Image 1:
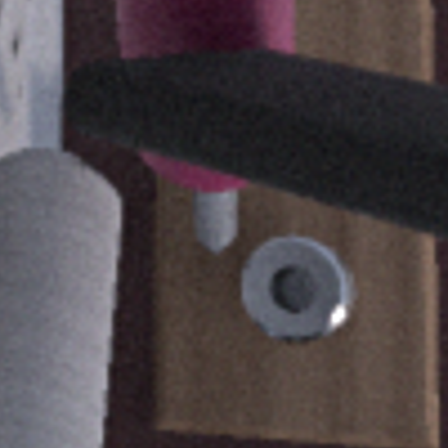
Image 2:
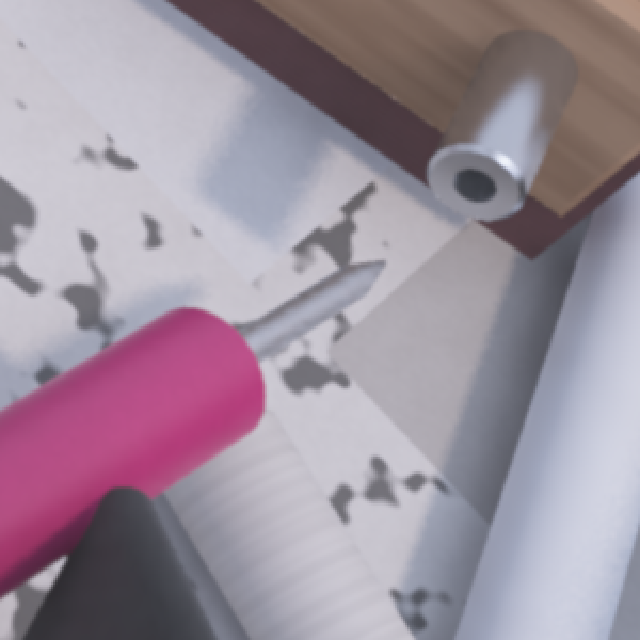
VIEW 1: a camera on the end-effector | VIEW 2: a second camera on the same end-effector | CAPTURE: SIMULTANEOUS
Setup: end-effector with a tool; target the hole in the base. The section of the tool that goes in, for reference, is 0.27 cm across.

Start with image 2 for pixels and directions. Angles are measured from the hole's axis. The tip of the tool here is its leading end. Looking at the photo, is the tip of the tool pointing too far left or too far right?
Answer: It's pointing too far right.

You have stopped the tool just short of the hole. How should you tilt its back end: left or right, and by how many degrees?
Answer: Right, 20°

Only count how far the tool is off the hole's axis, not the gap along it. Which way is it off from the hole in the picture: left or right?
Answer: Left

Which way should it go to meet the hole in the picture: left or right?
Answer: Right

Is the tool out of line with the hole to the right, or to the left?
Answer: left

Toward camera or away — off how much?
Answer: 4.0 mm away from the camera.

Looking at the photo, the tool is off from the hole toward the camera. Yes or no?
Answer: No

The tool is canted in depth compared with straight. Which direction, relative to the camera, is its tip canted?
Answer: Away from the camera

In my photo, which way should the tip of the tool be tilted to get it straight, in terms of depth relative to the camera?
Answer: Toward the camera
